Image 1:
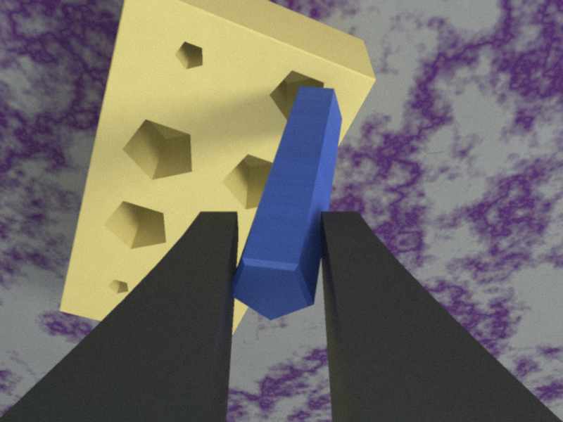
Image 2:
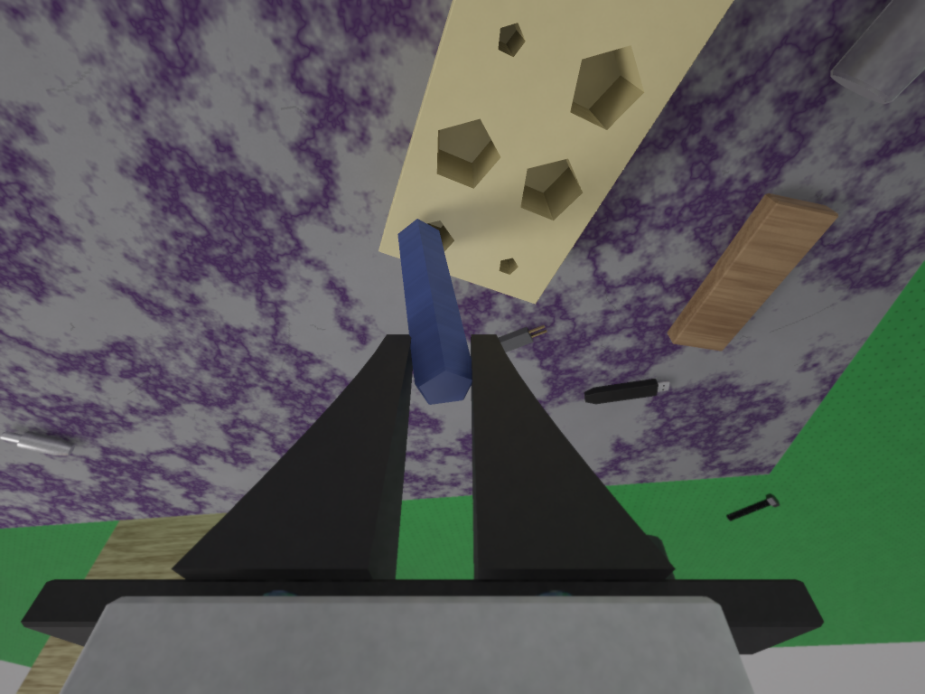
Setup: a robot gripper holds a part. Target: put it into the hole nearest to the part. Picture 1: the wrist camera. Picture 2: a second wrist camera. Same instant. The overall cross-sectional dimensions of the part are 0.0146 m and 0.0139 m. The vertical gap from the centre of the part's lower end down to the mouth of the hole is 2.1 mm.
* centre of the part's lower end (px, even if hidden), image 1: [316, 107]
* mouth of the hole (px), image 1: [298, 96]
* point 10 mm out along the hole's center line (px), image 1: [299, 114]
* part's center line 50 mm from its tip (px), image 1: [288, 218]
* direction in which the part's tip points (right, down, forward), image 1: [0.17, -0.58, 0.80]
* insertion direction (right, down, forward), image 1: [0.01, -0.62, 0.78]
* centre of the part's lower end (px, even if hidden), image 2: [418, 237]
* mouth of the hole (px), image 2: [432, 239]
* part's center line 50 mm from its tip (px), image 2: [435, 332]
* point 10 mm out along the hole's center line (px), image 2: [431, 253]
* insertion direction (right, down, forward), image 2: [-0.01, -0.68, 0.73]
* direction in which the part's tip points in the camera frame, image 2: [-0.17, -0.70, 0.69]
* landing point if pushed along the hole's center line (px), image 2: [419, 234]
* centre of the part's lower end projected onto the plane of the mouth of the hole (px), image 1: [315, 103]
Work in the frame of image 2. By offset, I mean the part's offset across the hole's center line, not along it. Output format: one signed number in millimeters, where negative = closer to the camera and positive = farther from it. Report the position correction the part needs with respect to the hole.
1.3
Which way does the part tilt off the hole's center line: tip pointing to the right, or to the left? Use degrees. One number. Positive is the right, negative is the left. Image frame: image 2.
-9.3
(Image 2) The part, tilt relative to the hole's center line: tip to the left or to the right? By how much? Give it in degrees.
left, 9.3°
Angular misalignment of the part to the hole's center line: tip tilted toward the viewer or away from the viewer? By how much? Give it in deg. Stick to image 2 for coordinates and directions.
toward, 1.0°
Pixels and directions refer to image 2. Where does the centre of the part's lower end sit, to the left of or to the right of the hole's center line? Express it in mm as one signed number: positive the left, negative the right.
5.1
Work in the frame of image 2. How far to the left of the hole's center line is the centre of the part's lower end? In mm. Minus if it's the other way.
5.1
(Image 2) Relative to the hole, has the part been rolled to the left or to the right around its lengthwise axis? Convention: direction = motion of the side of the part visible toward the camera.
left
